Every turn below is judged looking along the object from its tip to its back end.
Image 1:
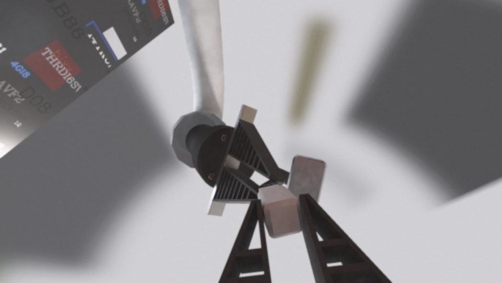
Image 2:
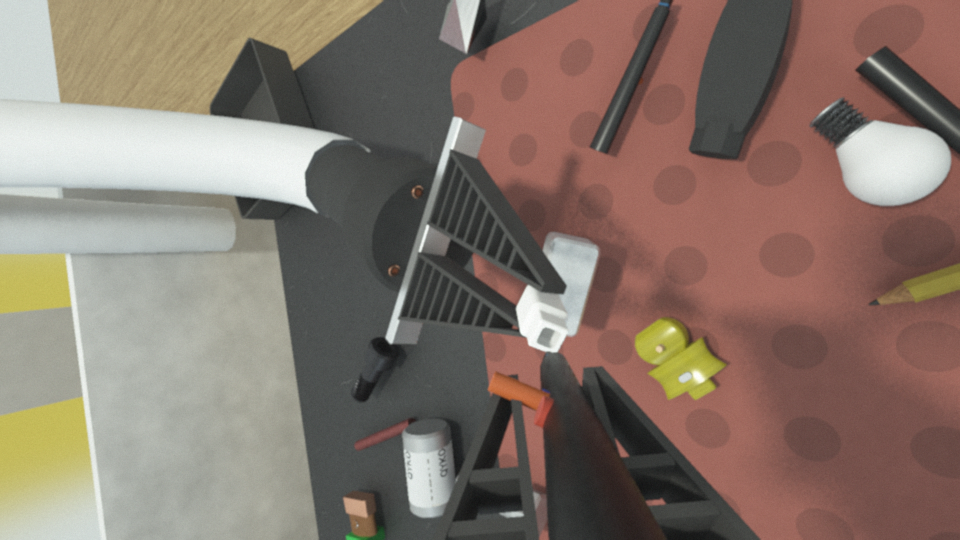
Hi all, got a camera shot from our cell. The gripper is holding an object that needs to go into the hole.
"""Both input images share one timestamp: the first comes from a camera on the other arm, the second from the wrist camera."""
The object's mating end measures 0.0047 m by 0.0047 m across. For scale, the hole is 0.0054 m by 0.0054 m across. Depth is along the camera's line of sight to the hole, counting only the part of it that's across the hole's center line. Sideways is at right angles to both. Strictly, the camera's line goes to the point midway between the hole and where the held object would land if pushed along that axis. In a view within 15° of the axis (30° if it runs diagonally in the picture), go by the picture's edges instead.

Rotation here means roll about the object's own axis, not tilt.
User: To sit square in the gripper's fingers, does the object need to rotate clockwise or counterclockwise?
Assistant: clockwise

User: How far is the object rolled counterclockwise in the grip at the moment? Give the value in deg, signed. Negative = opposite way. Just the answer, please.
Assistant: 28
